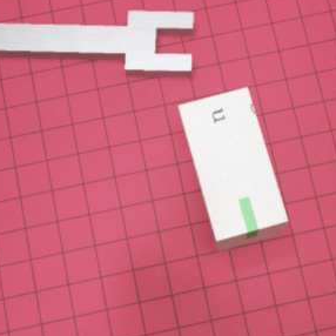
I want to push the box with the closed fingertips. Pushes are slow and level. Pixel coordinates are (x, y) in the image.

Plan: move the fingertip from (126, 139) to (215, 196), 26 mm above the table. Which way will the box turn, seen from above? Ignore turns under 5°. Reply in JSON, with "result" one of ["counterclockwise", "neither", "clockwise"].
{"result": "counterclockwise"}
